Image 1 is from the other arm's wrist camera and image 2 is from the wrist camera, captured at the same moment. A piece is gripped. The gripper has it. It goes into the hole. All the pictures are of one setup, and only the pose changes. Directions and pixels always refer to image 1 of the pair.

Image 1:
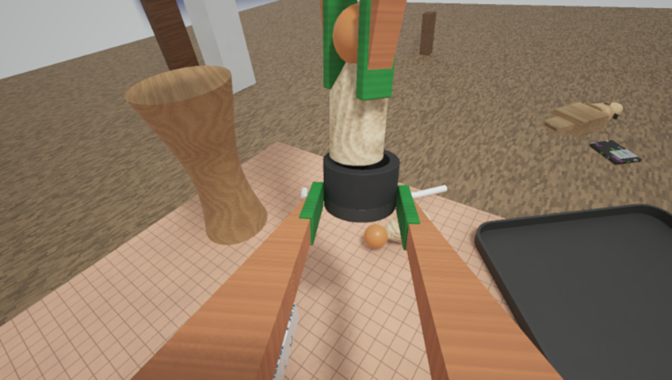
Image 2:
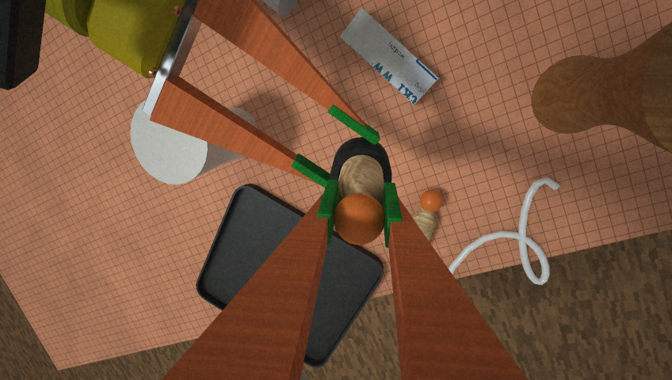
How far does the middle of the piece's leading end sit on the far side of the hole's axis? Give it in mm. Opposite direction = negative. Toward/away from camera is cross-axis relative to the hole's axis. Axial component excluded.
-1.2

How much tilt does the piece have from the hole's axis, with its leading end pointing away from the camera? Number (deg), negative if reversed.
0.3

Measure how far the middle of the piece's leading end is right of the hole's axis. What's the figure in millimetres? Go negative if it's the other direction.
-2.3

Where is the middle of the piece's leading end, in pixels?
[356, 155]

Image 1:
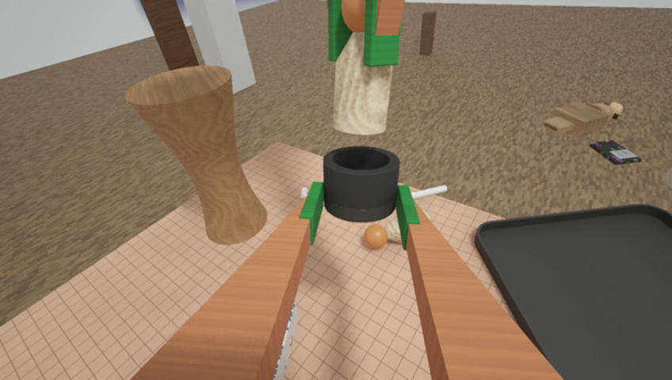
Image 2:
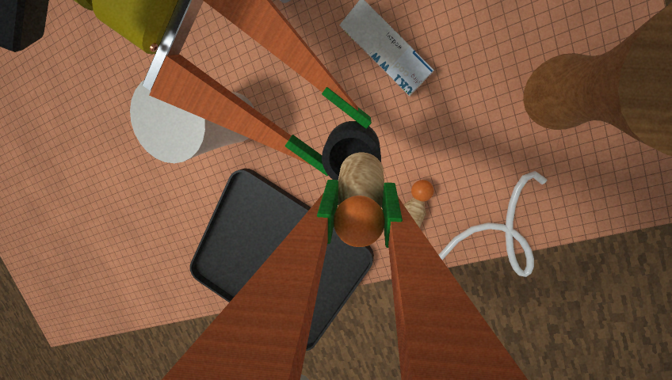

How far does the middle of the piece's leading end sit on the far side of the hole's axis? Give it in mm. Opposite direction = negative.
7.1

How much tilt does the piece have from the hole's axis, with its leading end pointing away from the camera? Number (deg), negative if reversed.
-2.0

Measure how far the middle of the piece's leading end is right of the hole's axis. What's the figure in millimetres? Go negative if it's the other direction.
-1.4

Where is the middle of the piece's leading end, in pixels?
[359, 128]
